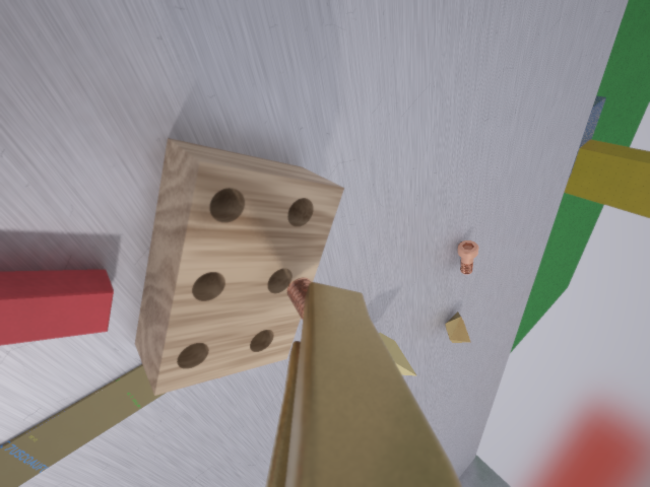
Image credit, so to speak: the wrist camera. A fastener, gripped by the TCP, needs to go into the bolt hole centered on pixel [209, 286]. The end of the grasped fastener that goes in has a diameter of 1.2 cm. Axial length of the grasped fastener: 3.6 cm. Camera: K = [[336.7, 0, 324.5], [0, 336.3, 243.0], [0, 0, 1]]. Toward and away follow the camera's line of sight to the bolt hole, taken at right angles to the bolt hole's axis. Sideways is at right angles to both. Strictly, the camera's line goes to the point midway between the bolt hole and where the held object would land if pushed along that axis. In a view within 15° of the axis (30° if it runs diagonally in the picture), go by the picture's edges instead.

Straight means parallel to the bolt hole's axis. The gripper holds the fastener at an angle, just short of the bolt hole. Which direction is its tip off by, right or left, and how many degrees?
Right, 12 degrees
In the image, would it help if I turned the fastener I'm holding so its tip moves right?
No
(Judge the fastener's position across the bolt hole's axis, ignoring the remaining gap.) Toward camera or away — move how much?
27 mm toward the camera.
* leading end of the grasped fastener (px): (298, 287)
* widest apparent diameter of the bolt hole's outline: 36 px
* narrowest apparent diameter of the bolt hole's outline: 26 px
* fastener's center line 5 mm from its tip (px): (303, 294)
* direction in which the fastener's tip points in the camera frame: [-0.46, -0.56, 0.68]
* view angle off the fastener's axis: 50°
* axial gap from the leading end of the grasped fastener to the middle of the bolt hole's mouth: 8 mm
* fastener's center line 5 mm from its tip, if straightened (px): (305, 293)
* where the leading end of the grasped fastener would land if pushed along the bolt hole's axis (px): (289, 278)
